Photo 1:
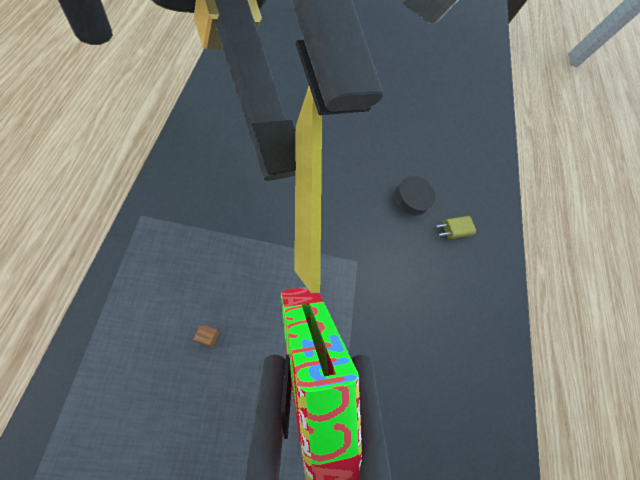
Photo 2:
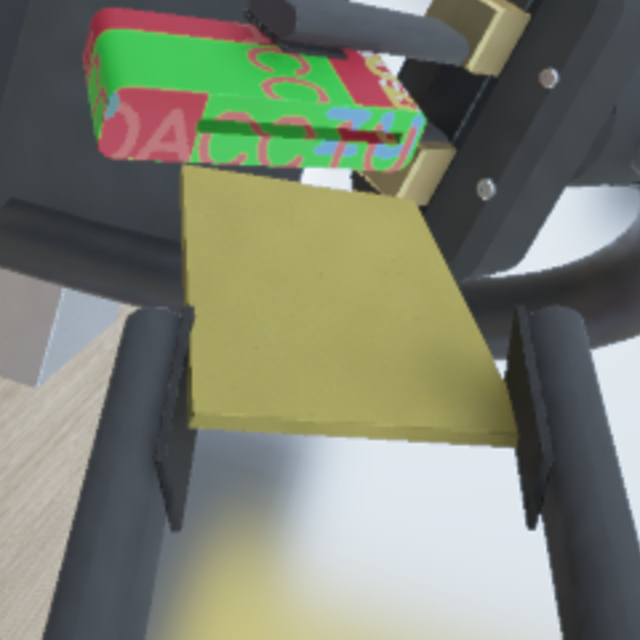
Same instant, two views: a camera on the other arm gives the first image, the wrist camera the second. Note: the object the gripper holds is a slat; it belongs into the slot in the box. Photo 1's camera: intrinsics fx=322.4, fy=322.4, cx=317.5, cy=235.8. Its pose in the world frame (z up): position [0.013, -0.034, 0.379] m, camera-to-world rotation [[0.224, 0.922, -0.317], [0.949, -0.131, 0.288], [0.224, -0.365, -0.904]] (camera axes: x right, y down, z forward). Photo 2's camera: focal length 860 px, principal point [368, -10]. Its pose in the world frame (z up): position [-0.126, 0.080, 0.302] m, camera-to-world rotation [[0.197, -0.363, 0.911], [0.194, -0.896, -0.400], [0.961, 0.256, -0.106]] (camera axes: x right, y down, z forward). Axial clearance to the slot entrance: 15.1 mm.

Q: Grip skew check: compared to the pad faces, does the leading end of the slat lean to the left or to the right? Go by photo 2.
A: left

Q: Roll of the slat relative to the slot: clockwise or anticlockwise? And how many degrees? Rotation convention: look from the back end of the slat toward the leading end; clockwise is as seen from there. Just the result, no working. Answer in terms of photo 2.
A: 0°

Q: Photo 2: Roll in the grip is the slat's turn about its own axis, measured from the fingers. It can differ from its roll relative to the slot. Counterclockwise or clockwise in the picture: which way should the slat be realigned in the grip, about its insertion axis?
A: counterclockwise

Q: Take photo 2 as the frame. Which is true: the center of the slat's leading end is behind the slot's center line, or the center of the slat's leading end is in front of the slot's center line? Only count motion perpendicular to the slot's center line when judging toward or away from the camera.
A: in front

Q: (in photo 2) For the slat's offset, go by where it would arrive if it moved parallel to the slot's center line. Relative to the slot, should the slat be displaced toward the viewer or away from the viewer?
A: Away from the viewer

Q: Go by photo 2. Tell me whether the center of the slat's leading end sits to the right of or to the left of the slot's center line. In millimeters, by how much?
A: left, 4.9 mm

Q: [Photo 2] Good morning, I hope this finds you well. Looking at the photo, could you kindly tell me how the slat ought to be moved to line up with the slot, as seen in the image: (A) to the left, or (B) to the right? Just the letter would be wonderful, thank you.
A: B

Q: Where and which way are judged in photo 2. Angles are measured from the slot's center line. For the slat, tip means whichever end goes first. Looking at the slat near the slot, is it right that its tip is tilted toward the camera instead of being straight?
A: No

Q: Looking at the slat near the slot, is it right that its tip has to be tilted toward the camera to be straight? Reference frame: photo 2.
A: Yes
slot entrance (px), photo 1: [315, 332]
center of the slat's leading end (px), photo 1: [304, 279]
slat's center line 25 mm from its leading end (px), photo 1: [305, 198]
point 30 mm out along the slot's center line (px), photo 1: [308, 235]
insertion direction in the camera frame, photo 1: [0.07, 0.97, 0.22]
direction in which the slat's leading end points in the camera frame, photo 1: [-0.01, 1.00, 0.02]
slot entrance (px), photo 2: [304, 132]
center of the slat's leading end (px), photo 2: [301, 188]
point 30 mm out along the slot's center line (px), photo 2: [360, 242]
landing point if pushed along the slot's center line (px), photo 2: [277, 136]
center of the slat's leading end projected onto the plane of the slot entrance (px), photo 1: [308, 324]

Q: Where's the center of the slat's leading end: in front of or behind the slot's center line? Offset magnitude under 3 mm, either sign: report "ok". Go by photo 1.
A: behind
